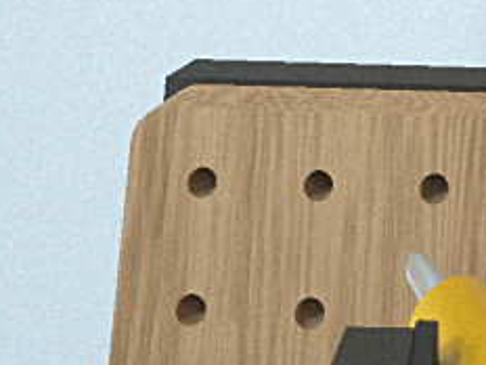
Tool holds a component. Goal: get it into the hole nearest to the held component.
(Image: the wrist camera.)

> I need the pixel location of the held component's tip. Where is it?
(410, 253)

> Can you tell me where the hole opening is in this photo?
(434, 189)

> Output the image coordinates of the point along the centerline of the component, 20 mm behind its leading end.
(448, 317)

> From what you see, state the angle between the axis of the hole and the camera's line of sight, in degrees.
19

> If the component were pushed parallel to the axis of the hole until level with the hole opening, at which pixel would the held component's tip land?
(437, 169)

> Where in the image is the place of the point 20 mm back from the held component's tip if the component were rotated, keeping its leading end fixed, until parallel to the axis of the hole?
(387, 325)

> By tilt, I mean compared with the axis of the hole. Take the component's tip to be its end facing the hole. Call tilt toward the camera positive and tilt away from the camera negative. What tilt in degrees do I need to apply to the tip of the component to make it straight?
+7°

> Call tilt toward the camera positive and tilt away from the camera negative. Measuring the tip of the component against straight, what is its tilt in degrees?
-7°

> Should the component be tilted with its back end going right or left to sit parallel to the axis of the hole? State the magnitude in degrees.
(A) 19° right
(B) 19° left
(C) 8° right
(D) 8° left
B

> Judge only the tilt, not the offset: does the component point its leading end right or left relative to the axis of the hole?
Left

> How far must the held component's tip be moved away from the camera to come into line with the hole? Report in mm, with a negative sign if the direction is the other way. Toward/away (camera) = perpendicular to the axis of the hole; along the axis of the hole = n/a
3.1
